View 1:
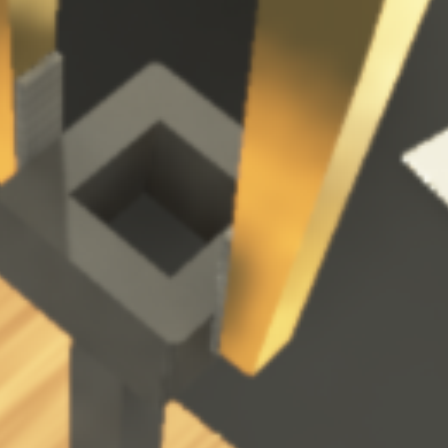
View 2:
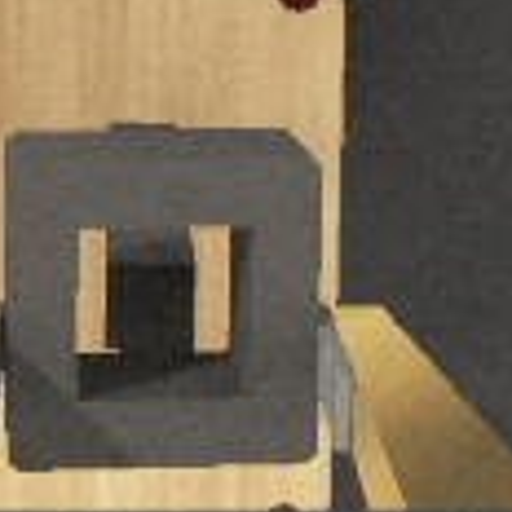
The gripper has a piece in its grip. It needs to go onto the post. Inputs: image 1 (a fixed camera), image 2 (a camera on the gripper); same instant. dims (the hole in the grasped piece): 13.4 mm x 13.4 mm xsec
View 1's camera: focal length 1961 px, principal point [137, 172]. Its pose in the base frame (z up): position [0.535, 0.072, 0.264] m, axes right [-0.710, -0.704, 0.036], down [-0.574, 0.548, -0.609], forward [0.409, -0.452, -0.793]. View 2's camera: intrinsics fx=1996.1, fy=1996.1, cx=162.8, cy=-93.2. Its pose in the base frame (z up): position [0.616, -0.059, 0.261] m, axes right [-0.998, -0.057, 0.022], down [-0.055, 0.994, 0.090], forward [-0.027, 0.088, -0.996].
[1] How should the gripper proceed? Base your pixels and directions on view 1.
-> Swing the piece's rear end 4.4° left, pivoting on its leading end. Move the piece 2.5 mm left and 3.3 mm closer to the camera. Then slide it straight on.
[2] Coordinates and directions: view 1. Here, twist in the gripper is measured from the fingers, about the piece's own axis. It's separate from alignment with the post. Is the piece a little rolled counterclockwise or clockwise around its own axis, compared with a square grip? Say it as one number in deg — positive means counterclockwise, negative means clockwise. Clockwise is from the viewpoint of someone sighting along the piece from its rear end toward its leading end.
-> 0.1
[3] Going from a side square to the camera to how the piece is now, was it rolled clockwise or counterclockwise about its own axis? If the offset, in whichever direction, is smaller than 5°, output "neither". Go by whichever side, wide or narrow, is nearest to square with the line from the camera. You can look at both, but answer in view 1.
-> clockwise
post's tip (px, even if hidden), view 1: [122, 312]
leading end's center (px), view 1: [149, 268]
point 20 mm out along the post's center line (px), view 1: [128, 196]
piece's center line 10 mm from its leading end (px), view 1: [161, 213]
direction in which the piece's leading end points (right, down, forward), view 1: [-0.11, 0.58, 0.81]
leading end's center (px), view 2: [149, 272]
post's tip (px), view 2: [149, 307]
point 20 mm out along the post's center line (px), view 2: [154, 385]
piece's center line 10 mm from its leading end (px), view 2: [161, 303]
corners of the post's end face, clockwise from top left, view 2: [105, 263], [195, 264], [193, 352], [104, 351]
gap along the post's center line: 3.6 mm
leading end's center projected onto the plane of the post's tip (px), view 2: [148, 260]
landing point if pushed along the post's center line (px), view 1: [147, 287]
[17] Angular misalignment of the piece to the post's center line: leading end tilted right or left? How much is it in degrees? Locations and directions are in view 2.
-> left, 4.7°
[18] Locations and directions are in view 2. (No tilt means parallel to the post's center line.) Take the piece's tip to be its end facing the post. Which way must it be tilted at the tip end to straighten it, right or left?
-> right
